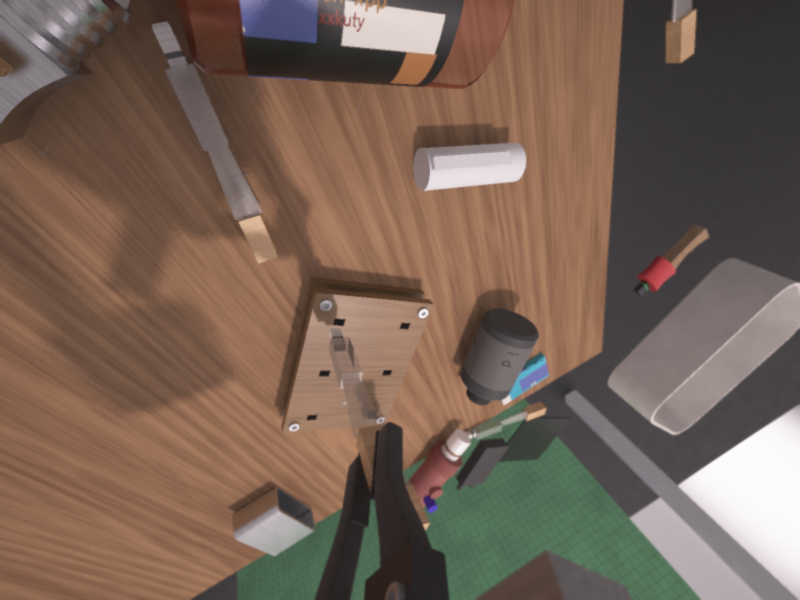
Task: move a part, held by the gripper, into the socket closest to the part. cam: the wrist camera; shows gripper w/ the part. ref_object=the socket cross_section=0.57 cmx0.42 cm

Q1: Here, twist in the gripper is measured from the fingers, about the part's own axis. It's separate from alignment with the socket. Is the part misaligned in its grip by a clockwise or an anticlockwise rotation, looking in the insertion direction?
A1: Anticlockwise
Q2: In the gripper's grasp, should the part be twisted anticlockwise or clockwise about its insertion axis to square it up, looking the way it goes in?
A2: Clockwise
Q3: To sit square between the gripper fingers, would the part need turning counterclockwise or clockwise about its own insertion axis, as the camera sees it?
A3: Clockwise
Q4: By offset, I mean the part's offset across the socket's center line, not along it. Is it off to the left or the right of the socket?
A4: left
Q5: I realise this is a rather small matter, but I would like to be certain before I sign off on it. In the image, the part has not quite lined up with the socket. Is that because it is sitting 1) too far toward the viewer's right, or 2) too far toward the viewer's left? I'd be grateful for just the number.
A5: 2
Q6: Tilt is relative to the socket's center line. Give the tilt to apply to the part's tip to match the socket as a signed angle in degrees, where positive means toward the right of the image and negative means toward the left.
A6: -2°
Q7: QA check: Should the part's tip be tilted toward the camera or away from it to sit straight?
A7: The tip should be tilted 2° toward the camera.
